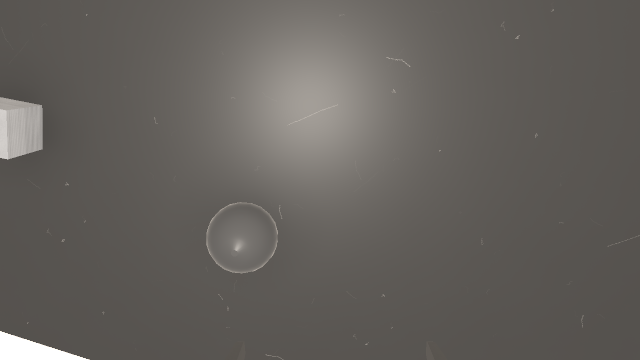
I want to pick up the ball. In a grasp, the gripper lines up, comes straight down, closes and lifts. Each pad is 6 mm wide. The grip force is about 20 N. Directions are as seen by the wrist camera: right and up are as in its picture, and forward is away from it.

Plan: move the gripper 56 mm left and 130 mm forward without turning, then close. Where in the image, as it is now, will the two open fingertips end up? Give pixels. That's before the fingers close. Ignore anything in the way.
(198, 267) and (292, 266)

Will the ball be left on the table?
Yes.

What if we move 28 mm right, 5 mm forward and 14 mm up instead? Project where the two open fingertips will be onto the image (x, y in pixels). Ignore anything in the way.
(322, 304) and (499, 304)

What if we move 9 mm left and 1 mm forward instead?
(221, 346) and (401, 346)

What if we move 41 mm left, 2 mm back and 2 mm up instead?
(127, 343) and (309, 343)

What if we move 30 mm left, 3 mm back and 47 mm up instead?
(159, 218) and (342, 217)
